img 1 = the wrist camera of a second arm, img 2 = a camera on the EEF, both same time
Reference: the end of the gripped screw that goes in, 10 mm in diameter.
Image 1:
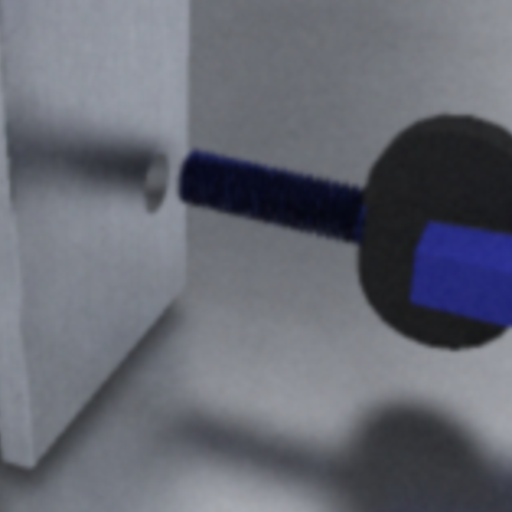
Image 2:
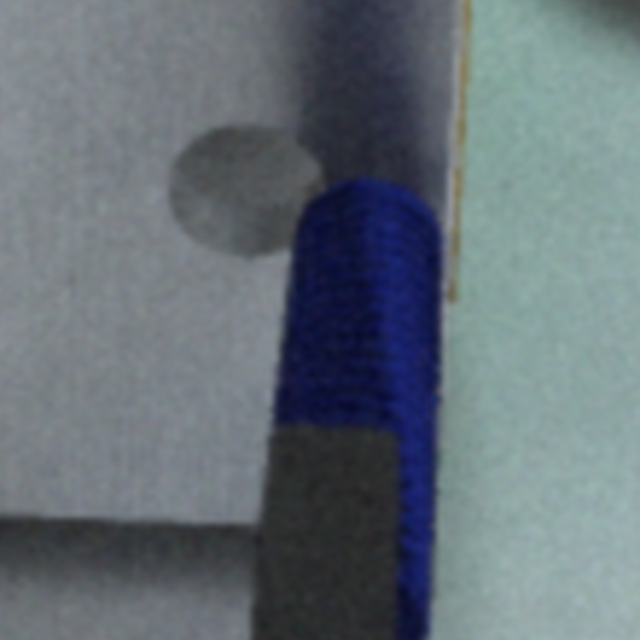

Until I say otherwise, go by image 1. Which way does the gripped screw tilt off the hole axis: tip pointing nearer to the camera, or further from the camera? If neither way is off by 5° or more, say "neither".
neither

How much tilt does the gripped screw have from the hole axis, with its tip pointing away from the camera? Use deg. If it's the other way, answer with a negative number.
2

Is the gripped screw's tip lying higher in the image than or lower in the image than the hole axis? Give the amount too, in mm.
2.4 mm higher

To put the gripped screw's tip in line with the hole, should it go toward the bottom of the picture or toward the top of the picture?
down

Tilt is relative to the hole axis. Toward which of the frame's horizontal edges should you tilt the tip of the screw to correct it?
Toward the bottom edge

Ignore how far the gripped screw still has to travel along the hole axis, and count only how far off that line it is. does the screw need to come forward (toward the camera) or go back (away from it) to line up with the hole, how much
forward, 7.8 mm

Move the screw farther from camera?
No
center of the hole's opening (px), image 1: (156, 184)
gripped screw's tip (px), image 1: (188, 176)
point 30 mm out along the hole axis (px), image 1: (326, 217)
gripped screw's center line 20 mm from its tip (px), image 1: (295, 201)
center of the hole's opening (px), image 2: (246, 191)
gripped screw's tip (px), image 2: (369, 238)
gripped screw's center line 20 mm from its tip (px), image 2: (353, 454)
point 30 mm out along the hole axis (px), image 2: (228, 515)
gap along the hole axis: 2.5 mm
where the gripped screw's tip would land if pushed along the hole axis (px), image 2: (368, 215)
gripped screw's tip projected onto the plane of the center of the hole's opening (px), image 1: (175, 173)

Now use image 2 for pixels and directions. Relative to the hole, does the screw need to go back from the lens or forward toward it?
Forward toward the lens, 1.6 mm.

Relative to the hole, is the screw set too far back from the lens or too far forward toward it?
Too far back from the lens, 1.6 mm.
